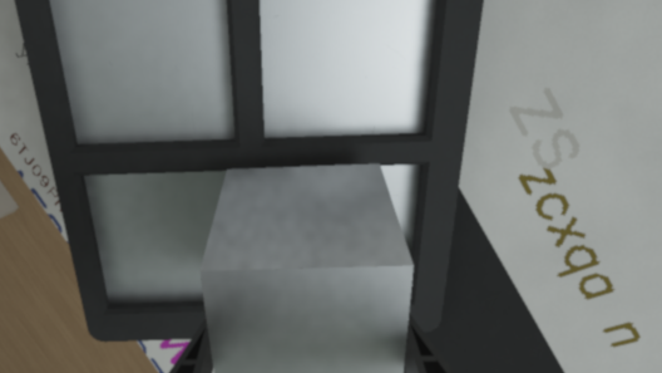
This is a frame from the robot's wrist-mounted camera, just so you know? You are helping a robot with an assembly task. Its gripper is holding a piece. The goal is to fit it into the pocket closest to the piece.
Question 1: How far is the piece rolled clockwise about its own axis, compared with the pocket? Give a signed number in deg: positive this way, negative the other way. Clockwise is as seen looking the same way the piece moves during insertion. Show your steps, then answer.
Across its leading end, its midline runs from (233, 236) to (376, 231)
Matched to the pocket, that would run from (233, 234) to (376, 233)
So it's rolled about 1° counterclockwise
Answer: -1

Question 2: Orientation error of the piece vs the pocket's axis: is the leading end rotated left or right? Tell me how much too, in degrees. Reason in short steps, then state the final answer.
Leading end at (304, 234)
50 mm back along its center line: (306, 303)
If it were straight, that would be at (313, 295)
The difference has a component of 8.9 px left
At about 2.94 px/mm, that's 8.9 / 2.94 = 3.0 mm
Its rear end leans asin(3.0 / 50) = 3° that way, so its leading end points right
Answer: 3° right

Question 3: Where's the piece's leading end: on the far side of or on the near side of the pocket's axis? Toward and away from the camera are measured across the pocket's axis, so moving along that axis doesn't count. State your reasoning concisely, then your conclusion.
Leading end at (304, 234), pocket at (342, 240)
Gap along the axis ≈ 13.9 mm
Pushed straight in, it lands at (302, 220)
Its miss has a component of 27.9 px to the near side
Scale that way ≈ 2.07 px/mm
Offset = 27.9 / 2.07 = 13.5 mm
Answer: Near side
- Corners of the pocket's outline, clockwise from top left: (265, 171), (424, 165), (410, 301), (270, 306)
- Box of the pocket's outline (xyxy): [265, 165, 424, 306]
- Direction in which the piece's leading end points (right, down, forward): [0.04, -0.54, 0.84]
